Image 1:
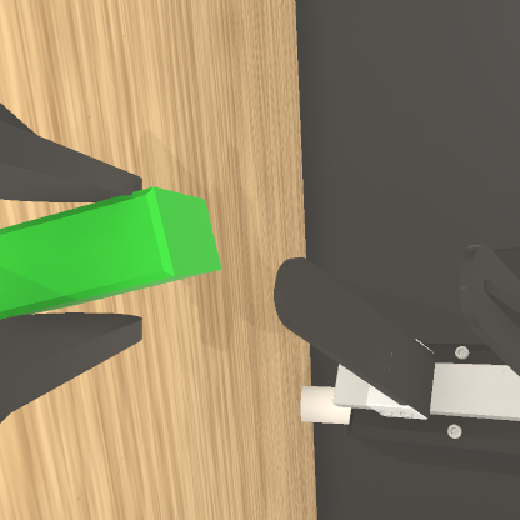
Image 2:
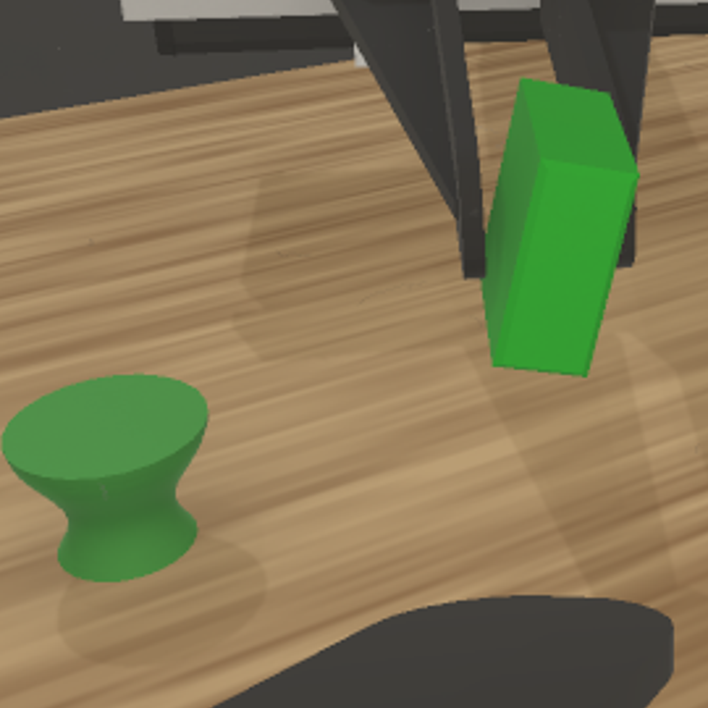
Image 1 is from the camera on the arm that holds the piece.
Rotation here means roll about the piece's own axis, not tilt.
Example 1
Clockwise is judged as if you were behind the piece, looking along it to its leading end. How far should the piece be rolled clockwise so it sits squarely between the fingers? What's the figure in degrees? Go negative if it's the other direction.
13.8
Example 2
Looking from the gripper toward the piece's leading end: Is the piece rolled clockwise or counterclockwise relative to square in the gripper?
counterclockwise
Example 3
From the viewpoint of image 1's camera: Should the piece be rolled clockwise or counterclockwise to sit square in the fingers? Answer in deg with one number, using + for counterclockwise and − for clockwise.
-13.8
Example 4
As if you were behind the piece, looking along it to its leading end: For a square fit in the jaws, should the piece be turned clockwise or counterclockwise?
clockwise
